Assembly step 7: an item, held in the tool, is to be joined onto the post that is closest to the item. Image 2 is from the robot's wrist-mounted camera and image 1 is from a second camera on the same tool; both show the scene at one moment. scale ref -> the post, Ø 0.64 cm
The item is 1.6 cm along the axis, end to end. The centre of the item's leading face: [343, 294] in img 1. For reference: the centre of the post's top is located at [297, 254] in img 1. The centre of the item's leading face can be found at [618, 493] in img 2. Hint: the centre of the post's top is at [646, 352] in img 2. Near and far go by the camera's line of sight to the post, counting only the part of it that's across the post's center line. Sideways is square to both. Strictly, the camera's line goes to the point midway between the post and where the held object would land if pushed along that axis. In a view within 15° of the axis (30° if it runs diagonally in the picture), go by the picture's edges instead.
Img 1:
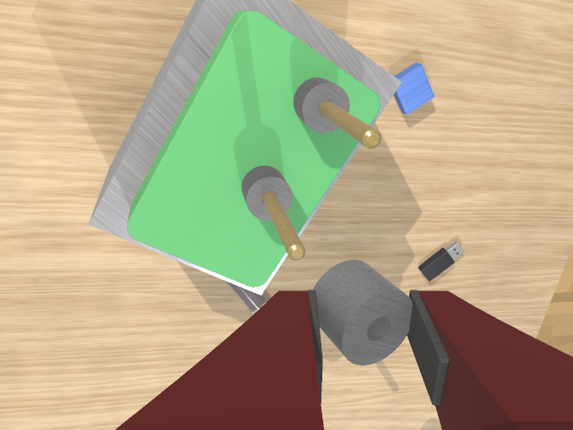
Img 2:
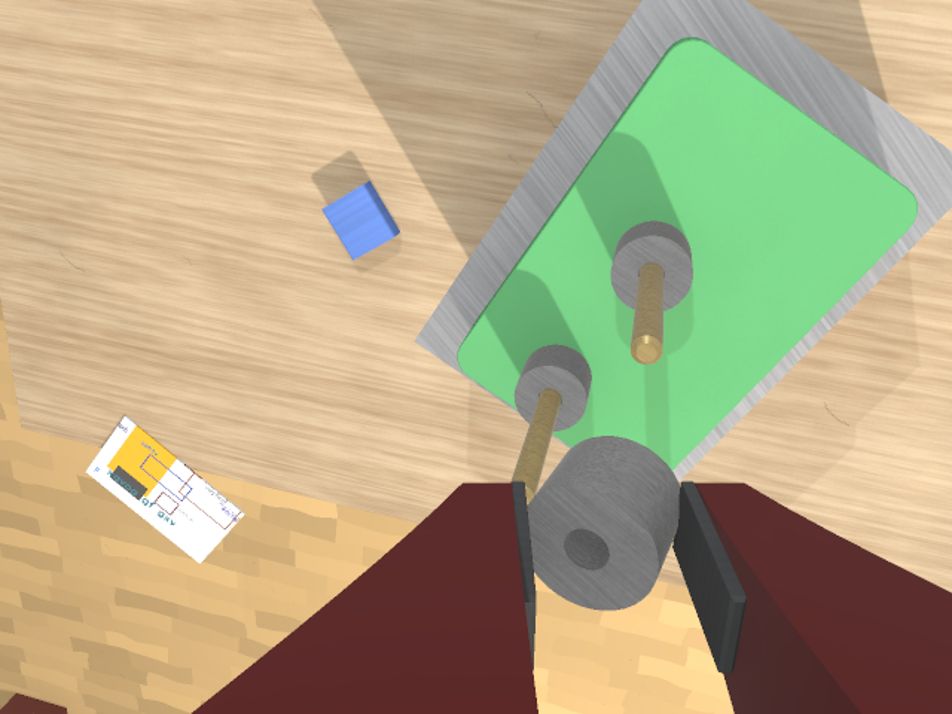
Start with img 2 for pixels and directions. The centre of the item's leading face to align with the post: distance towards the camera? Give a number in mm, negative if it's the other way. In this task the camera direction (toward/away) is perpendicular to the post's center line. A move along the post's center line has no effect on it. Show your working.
Img 2: leading end at [618, 493], post at [646, 352]
Img 1: leading end at [343, 294], post at [297, 254]
Let g be the gap along the axis, d the offset away from img 2's camera, and s the offset to the right in img 2
s ≈ -2.8 mm
In img 2 it looks 22.9 mm out along the axis: 0.39 g + 0.92 d + 0.02 s = 22.9
In img 1 it looks 15.0 mm out along the axis: 0.54 g - 0.78 d - 0.34 s = 15.0
Solving: g = 38.5 mm, d = 8.6 mm
=> 8.6
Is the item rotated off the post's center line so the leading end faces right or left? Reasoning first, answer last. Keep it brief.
Leading end at [618, 493]
10 mm back along its center line: [599, 527]
If it were straight, that would be at [614, 530]
The difference has a component of 15.7 px left
At about 6.8 px/mm, that's 15.7 / 6.8 = 2.3 mm
Its back end leans asin(2.3 / 10) = 13° that way, so its leading end points right
=> Right
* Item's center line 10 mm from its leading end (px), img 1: [364, 315]
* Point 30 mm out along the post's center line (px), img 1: [322, 303]
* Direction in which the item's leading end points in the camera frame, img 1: [-0.44, -0.38, 0.82]
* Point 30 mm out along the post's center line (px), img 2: [641, 423]
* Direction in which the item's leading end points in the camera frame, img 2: [0.44, -0.36, 0.82]
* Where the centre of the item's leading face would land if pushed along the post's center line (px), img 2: [629, 389]
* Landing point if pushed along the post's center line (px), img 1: [305, 231]
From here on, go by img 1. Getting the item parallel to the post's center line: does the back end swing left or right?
Left
